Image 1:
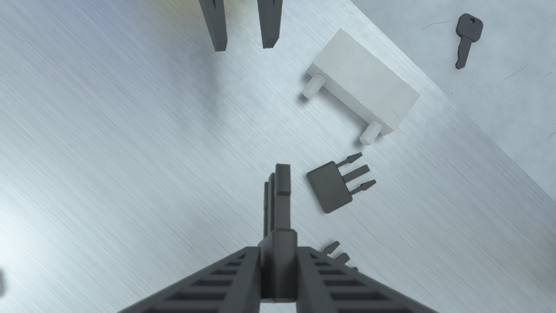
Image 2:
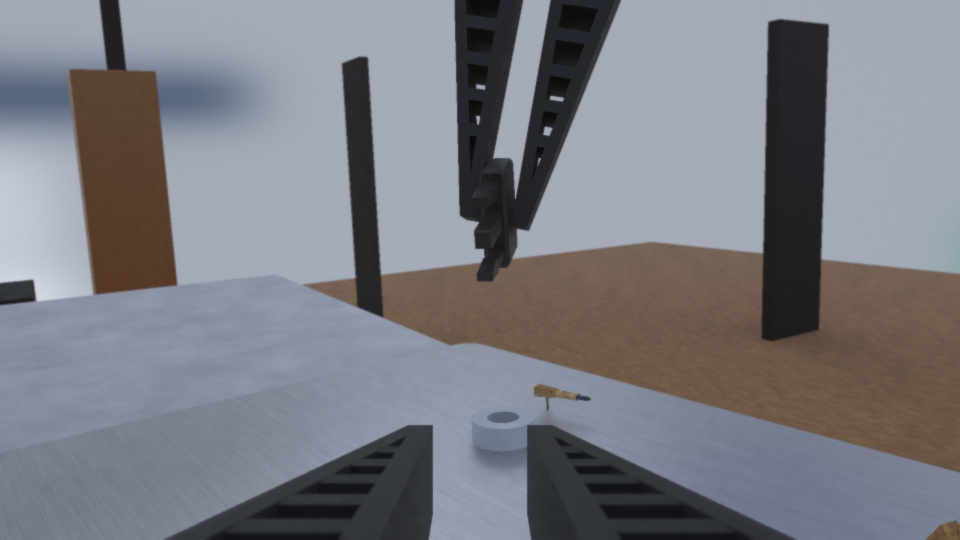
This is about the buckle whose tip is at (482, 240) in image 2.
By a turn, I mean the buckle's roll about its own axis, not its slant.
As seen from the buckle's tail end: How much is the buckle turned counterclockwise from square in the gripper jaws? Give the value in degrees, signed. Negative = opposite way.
-12
